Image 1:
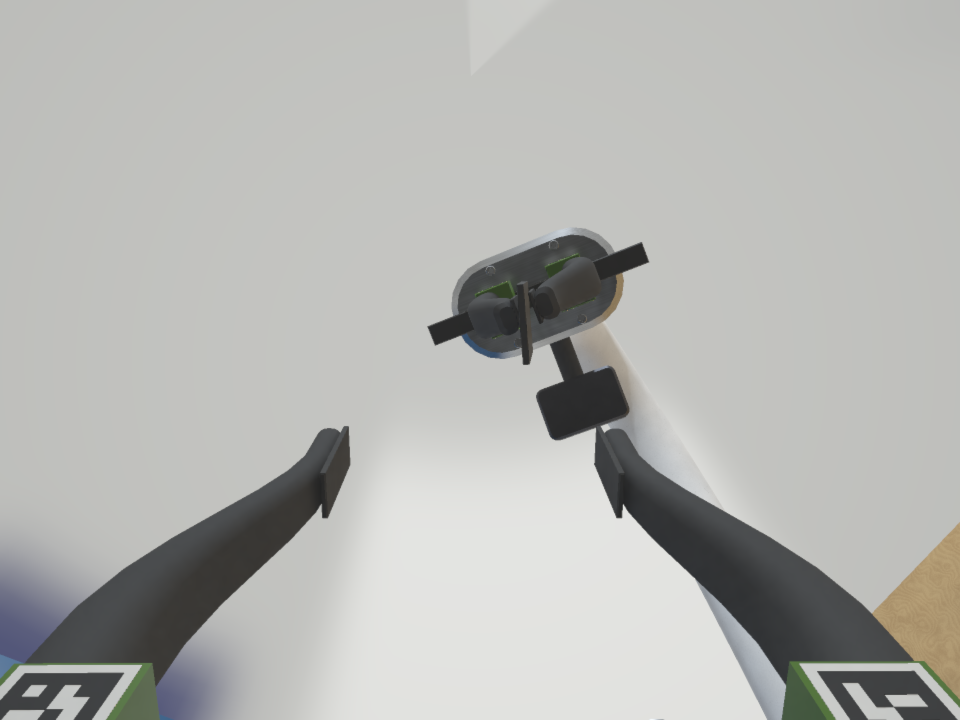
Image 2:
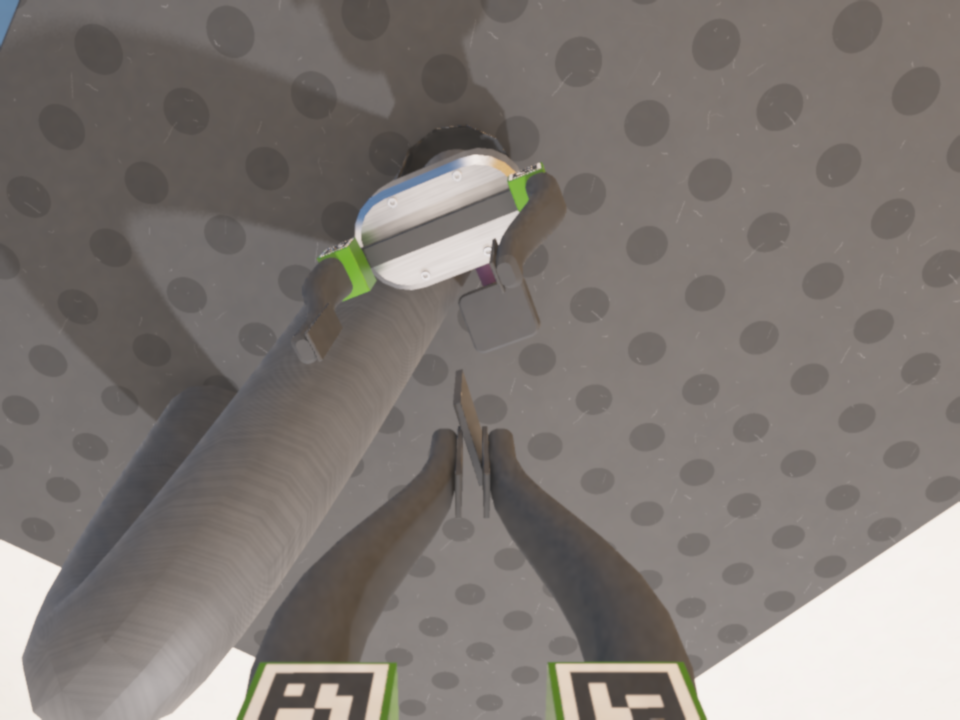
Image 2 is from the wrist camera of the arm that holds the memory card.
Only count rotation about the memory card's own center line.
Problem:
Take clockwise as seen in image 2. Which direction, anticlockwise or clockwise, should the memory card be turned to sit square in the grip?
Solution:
clockwise

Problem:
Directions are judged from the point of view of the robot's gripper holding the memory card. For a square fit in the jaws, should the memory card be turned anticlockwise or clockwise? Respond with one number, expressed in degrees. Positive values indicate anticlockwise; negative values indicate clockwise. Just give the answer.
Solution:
-17

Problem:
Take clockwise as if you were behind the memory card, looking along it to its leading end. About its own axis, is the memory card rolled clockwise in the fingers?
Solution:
no

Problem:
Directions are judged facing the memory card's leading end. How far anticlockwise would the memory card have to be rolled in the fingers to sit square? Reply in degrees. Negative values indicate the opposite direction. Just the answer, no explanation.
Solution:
17
